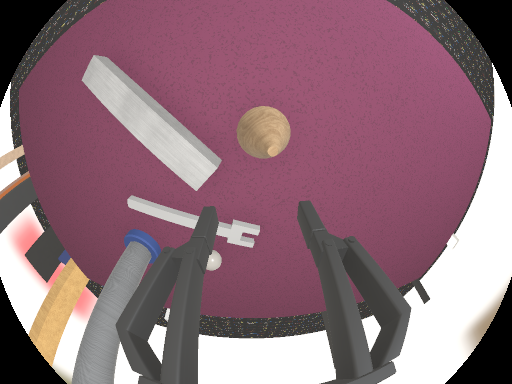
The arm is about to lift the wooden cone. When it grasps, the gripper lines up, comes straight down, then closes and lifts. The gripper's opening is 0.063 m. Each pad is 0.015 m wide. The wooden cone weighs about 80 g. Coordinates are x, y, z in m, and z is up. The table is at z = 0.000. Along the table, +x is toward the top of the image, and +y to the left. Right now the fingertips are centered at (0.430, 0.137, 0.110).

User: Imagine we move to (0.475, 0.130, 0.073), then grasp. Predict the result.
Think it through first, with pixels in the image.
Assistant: Open fingertips: (227, 146) and (300, 143)
Their height above the table: 0.073 m
Way in: clear.
The fingers overlap it by 0.022 m from their tips.
Width at the pads: 0.021 m
Once gripped, the pads press on it about 20° from head-on.
Weight: about 80 g
Center of mass: (265, 136), 0.001 m horizontally from the middle of where it's gripped
The pads can hold that.
Answer: It's held firmly, and lifts cleanly.

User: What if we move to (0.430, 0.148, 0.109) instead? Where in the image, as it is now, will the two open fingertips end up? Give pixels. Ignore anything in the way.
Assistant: (204, 214) and (284, 210)

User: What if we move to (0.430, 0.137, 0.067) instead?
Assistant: (224, 189) and (287, 185)

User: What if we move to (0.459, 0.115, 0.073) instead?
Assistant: (246, 162) and (314, 160)

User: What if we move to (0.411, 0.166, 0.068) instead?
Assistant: (200, 206) and (258, 203)

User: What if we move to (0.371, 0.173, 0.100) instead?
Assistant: (194, 252) and (253, 252)

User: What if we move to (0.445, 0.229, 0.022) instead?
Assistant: (162, 164) and (206, 159)

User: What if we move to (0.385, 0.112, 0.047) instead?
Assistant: (250, 213) and (300, 210)

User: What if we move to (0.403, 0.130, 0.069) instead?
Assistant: (233, 212) and (291, 209)
